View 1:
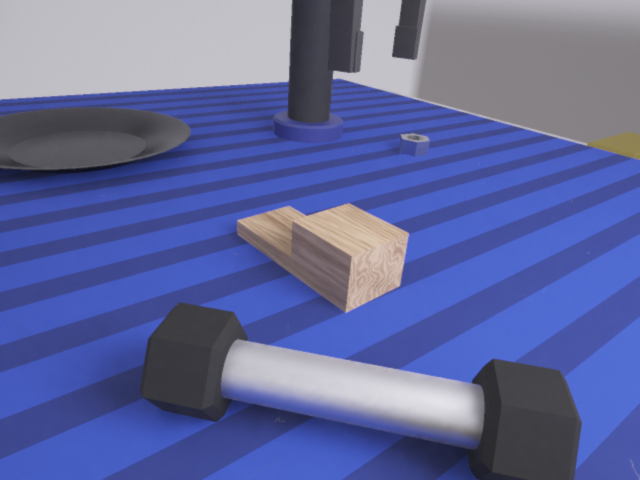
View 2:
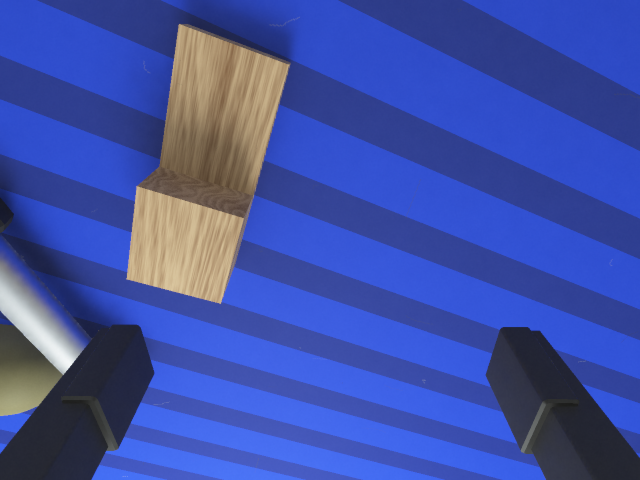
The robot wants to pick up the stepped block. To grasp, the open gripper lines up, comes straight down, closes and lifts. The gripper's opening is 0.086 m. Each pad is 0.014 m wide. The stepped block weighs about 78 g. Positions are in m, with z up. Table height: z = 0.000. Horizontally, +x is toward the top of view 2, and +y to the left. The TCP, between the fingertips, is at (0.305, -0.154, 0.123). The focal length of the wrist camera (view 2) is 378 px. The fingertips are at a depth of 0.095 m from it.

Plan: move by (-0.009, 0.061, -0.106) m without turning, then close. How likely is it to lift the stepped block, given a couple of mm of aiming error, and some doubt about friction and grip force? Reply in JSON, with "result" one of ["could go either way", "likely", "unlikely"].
{"result": "likely"}

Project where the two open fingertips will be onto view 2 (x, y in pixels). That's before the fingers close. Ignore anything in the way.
(115, 206) and (285, 207)

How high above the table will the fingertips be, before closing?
0.018 m
